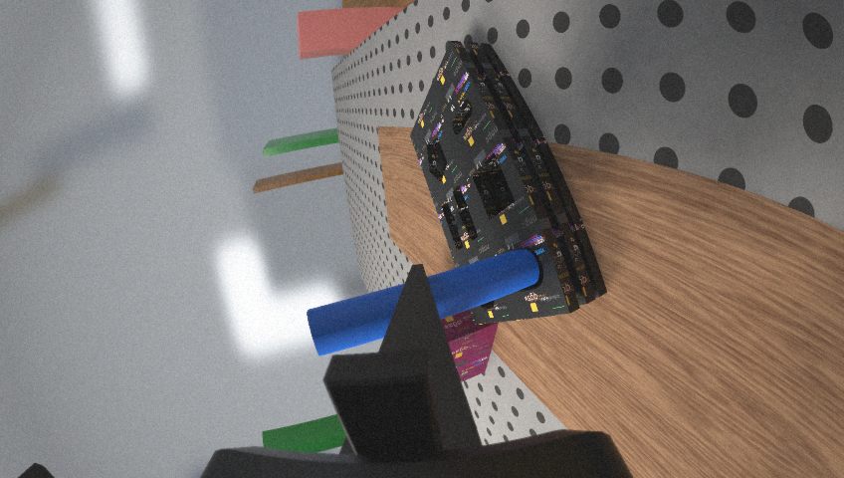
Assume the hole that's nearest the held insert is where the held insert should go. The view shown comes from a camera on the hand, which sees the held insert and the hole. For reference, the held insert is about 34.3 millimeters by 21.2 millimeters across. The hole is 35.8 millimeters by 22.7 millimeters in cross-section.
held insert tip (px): (520, 267)
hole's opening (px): (522, 270)
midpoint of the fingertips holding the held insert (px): (422, 297)
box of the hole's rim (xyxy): [506, 249, 542, 290]
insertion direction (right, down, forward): [0.92, -0.22, 0.33]
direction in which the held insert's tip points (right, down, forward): [0.92, -0.22, 0.33]
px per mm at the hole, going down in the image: 1.7
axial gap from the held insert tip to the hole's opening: 1.1 mm
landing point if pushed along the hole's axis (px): (521, 267)
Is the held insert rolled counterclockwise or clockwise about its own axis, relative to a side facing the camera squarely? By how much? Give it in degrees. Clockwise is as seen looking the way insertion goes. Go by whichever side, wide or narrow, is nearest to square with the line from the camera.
clockwise, 9°
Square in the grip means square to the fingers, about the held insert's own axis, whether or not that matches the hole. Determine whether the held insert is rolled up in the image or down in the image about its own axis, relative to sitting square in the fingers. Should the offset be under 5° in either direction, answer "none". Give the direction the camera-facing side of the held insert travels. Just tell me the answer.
up
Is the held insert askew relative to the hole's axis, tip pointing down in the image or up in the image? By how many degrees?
0°
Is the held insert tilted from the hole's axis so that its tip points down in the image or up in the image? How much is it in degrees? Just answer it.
0°
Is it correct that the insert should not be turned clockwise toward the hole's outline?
Yes
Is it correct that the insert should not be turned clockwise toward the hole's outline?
Yes
